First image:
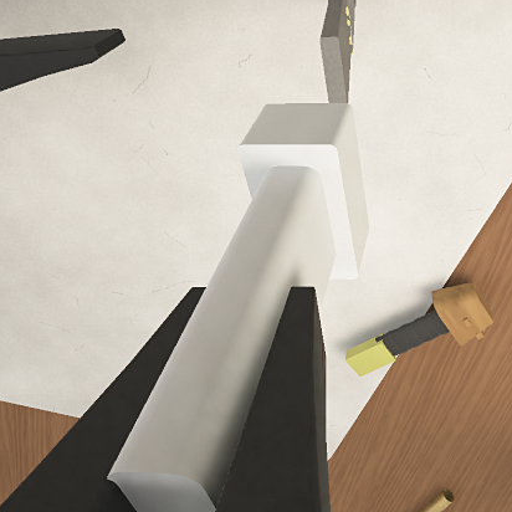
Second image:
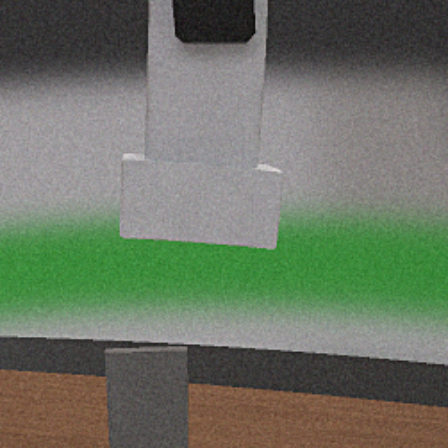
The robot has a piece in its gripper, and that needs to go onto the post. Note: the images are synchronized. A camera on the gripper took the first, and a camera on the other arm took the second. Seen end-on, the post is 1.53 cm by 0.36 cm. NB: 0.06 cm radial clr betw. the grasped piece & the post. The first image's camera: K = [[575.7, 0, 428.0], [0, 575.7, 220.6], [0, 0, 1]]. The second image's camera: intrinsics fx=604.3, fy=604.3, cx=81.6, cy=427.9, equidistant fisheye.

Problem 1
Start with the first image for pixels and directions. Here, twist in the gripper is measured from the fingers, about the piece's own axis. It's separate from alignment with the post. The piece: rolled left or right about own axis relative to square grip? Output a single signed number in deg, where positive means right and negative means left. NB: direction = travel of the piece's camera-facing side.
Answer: -1
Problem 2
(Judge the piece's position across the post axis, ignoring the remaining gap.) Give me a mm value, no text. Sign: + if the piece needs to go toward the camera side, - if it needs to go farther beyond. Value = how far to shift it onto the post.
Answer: 9.9
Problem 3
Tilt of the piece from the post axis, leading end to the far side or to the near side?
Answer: near side
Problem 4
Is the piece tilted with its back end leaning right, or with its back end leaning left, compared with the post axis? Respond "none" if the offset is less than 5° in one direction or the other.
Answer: left
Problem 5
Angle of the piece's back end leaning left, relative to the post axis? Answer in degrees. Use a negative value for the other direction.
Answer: 8
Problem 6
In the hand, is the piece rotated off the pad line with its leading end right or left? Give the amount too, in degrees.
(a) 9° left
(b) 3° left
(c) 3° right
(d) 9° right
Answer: c
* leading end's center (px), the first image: (320, 171)
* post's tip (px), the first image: (334, 76)
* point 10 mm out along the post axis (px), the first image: (332, 94)
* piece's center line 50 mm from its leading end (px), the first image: (217, 434)
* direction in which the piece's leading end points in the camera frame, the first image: [0.07, -0.62, 0.78]
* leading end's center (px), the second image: (195, 234)
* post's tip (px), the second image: (145, 349)
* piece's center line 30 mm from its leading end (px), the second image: (205, 63)
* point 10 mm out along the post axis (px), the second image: (143, 296)
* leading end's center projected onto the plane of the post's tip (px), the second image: (198, 351)
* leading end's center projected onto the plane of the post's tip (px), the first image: (326, 123)
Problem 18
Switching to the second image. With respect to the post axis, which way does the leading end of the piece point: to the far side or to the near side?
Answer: far side
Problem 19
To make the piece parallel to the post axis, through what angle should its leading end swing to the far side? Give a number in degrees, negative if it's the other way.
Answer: -10
